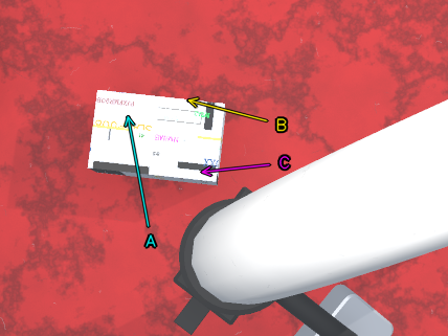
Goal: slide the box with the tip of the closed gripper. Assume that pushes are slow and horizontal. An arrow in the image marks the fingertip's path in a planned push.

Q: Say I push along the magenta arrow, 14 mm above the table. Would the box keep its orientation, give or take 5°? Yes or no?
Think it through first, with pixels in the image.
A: The push goes from [269, 164] to [202, 172].
In the image, it goes mostly left.
The center of mass is at [158, 138].
The push's line passes below the center of mass.
Pushing left, below the center of mass, turns it clockwise.
Answer: No
